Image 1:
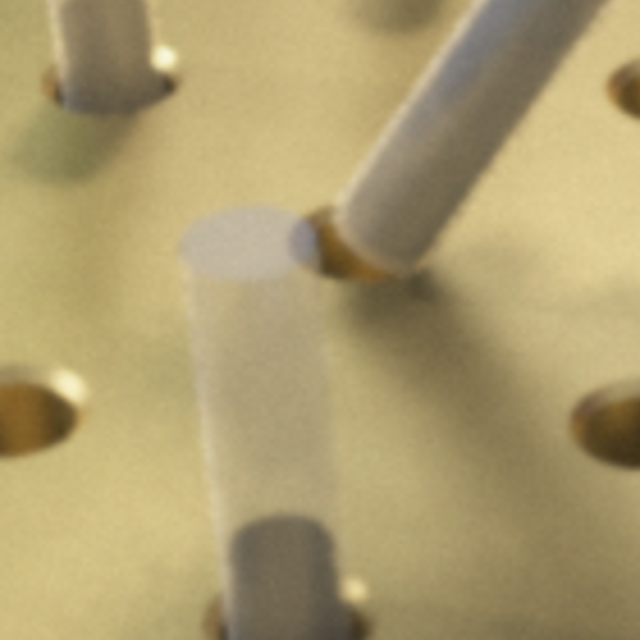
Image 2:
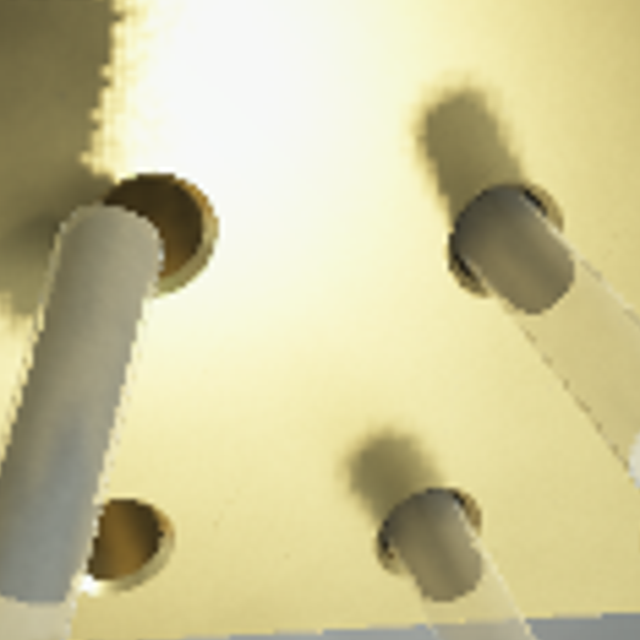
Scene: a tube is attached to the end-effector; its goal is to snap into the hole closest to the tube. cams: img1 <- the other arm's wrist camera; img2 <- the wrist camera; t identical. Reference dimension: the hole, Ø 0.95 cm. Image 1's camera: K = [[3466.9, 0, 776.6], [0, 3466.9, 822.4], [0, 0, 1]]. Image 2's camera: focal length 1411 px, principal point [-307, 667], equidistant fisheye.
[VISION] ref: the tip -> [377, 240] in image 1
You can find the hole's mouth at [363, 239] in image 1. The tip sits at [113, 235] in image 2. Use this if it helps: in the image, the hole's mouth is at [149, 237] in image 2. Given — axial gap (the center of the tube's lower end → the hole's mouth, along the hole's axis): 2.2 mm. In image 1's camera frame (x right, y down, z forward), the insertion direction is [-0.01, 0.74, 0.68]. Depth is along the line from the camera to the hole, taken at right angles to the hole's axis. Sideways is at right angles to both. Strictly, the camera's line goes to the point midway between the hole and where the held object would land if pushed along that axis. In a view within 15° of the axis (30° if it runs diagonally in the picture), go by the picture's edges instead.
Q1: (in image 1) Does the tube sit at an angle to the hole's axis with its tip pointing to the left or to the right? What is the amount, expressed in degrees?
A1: 34° left

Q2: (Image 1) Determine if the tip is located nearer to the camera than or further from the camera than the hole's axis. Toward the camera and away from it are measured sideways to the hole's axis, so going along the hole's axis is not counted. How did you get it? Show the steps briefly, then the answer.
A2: Image 1: tip at [377, 240], hole at [363, 239]
Image 2: tip at [113, 235], hole at [149, 237]
Let g be the gap along the axis, d the offset away from image 1's camera, and s the offset to the right in image 1
s ≈ 1.0 mm
In image 1 it looks -0.1 mm out along the axis: 0.84 g + 0.54 d = -0.1
In image 2 it looks -1.4 mm out along the axis: 0.52 g + 0.78 d + 0.34 s = -1.4
Solving: g = 2.3 mm, d = -3.8 mm
=> nearer

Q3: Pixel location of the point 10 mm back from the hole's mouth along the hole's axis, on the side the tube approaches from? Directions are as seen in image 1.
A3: [353, 122]

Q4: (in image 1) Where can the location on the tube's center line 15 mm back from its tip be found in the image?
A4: [484, 89]

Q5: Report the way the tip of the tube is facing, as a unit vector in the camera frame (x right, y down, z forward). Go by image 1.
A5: [-0.57, 0.63, 0.54]

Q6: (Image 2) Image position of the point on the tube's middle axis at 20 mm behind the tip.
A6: [54, 457]

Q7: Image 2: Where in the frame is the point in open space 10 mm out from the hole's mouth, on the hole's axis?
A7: [184, 300]

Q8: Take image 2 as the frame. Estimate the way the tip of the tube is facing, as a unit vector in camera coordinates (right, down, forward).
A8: [0.34, -0.90, 0.27]

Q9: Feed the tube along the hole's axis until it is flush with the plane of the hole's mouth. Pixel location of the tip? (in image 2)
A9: [106, 222]

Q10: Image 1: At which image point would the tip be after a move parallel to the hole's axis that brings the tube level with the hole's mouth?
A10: [379, 265]
